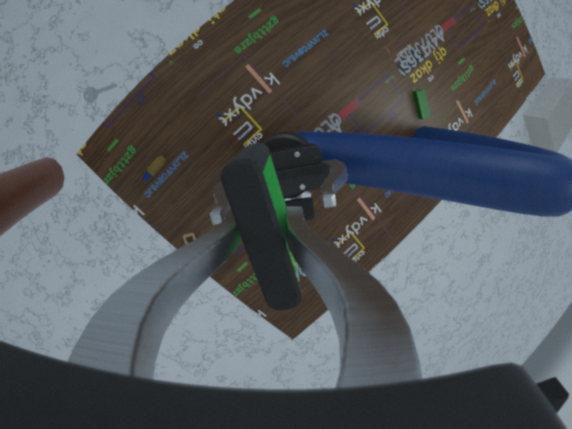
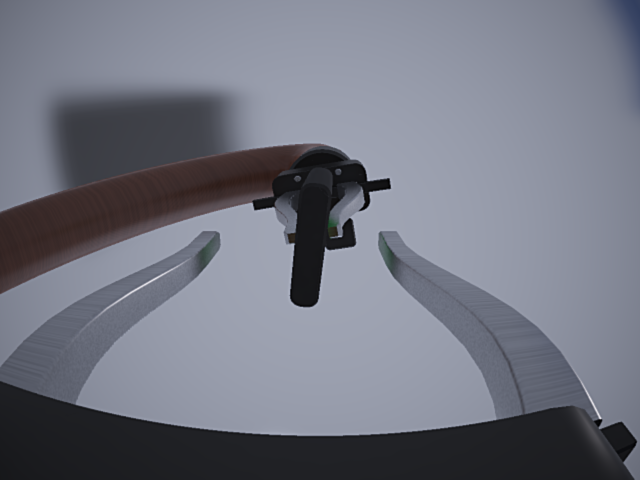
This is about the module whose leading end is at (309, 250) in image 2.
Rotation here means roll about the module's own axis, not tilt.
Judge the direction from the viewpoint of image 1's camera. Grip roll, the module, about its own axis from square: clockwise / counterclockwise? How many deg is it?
counterclockwise, 16.3 degrees
